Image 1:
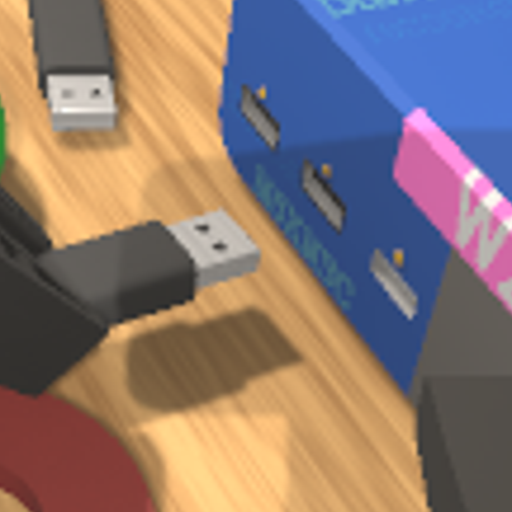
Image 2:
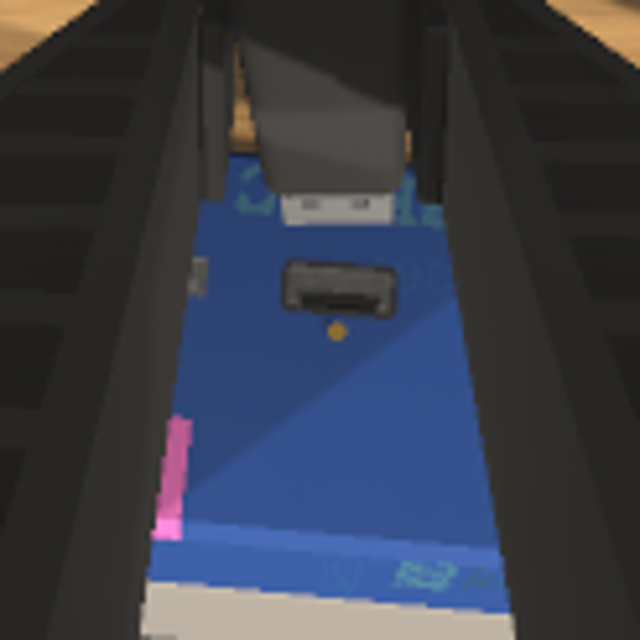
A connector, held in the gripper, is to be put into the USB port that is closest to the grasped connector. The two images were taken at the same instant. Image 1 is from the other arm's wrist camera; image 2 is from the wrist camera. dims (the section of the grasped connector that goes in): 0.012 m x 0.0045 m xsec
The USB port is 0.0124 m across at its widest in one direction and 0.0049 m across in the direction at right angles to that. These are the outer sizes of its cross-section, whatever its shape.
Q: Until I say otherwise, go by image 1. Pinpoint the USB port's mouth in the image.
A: (322, 195)
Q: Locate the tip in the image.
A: (241, 239)
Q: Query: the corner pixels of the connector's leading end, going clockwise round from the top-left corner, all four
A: (223, 207), (261, 249), (259, 271), (221, 229)
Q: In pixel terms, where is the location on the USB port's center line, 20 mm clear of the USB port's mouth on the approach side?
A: (212, 222)
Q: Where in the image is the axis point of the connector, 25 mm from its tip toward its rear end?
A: (102, 282)
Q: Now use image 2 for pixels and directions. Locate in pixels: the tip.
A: (337, 205)
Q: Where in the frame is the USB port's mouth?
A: (339, 288)
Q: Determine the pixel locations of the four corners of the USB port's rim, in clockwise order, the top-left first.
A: (289, 264), (392, 272), (390, 313), (285, 304)
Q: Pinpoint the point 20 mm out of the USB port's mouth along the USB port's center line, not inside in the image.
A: (344, 226)
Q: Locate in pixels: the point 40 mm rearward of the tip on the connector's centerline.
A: (321, 22)
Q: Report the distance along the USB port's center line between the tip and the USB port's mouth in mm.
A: 15 mm
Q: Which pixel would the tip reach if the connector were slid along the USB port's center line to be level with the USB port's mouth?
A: (334, 252)
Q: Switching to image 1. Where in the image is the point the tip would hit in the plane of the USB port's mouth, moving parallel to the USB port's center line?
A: (320, 219)
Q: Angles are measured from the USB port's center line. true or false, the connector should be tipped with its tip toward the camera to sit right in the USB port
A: true
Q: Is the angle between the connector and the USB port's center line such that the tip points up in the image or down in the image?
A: Up
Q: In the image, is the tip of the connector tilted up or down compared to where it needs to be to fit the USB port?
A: up
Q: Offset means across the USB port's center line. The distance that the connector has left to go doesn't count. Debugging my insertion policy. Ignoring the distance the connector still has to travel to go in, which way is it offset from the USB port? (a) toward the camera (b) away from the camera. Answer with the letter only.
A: b
